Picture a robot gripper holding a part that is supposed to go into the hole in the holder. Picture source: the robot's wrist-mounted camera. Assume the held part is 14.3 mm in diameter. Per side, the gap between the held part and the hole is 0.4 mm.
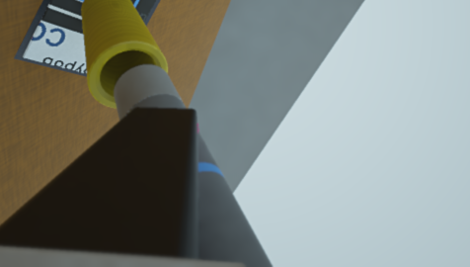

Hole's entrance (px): (130, 76)
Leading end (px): (142, 88)
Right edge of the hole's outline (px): (157, 66)
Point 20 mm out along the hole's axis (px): (146, 124)
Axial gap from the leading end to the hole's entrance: 5.1 mm
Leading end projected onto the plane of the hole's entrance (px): (139, 78)
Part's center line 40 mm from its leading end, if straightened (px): (199, 235)
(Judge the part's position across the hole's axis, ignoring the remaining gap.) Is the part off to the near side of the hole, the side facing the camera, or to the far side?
far
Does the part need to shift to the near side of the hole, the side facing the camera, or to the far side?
near
